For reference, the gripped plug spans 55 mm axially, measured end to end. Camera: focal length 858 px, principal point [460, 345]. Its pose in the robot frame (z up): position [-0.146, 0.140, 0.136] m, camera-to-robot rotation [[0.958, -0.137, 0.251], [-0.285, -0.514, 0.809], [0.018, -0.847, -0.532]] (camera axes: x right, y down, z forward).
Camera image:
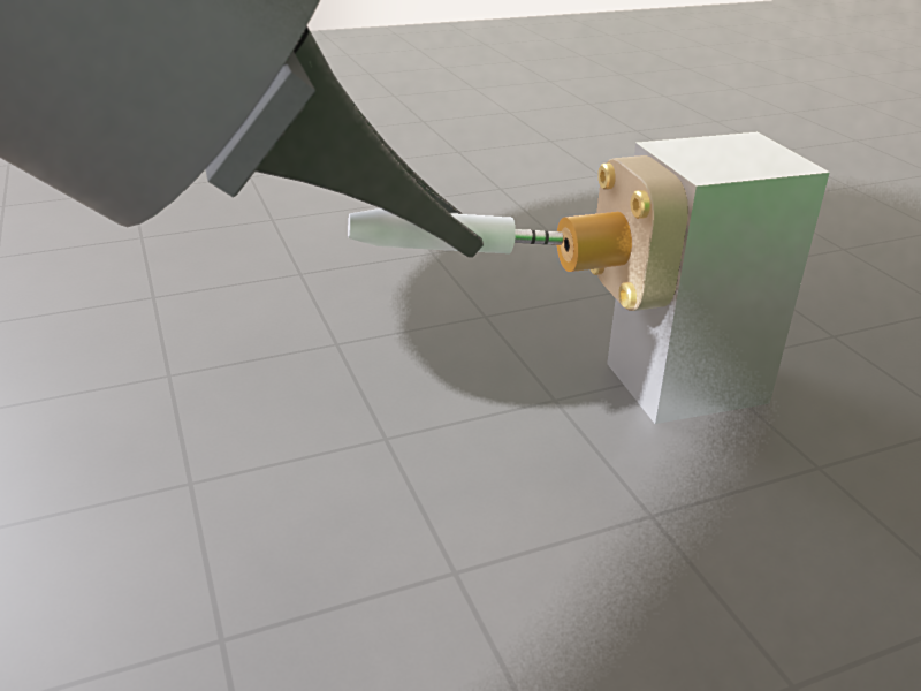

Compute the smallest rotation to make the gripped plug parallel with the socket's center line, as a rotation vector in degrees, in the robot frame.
[0, -7, 7]

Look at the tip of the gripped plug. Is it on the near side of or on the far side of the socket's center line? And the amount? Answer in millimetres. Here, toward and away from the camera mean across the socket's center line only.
1 mm to the near side

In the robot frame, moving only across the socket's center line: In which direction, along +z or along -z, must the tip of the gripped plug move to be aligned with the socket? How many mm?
2 mm -z

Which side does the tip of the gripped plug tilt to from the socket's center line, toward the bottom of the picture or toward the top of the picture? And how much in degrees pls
9 deg down

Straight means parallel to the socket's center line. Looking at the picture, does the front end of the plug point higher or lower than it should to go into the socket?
lower

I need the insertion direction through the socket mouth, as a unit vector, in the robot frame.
[1.00, 0.00, 0.00]

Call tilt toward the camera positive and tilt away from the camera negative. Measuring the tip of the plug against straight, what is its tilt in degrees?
+3°

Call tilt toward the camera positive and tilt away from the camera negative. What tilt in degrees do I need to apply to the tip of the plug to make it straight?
-3°

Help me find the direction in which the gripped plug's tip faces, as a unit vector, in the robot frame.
[0.98, -0.12, -0.12]

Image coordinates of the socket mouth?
[566, 244]

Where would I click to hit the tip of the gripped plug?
[562, 238]

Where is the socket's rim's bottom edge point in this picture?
[567, 252]

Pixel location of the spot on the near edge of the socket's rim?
[569, 244]

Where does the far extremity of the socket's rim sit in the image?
[564, 245]

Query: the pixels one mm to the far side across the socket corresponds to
1.5

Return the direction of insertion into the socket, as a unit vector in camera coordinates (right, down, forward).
[0.96, -0.14, 0.25]

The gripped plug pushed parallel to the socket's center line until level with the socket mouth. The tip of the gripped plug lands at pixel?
[567, 238]

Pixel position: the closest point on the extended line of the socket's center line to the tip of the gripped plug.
[561, 245]
